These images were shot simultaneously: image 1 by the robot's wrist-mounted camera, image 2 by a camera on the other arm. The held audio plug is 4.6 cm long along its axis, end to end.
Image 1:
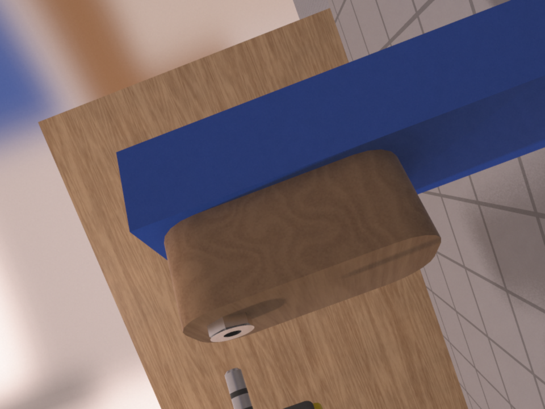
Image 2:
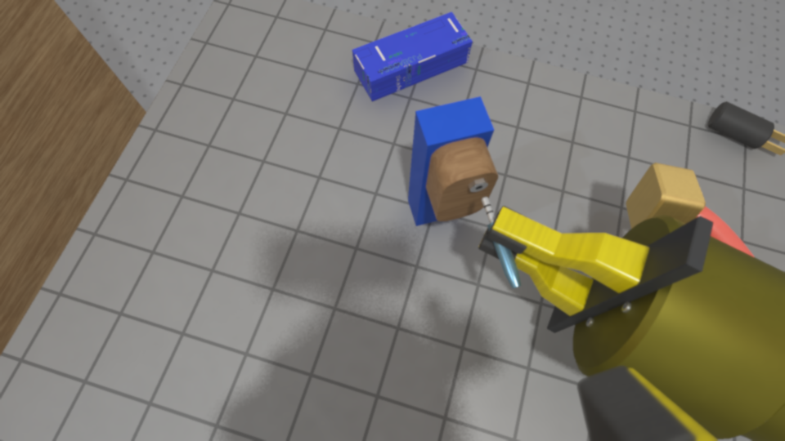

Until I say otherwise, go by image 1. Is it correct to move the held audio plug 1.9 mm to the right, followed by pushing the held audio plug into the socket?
No. Tilt the held audio plug's rear end 2° to the left, pivoting on its tip. Then make that move, and push it straight in.
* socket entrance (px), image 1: (232, 333)
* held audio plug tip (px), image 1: (232, 370)
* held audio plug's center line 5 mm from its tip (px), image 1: (239, 395)
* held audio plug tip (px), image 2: (484, 197)
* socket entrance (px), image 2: (479, 187)
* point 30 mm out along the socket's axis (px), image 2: (499, 241)
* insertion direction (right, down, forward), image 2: [-0.28, -0.90, 0.35]
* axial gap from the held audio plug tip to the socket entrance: 6.9 mm
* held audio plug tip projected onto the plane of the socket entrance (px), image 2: (479, 185)
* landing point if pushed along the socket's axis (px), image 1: (223, 336)
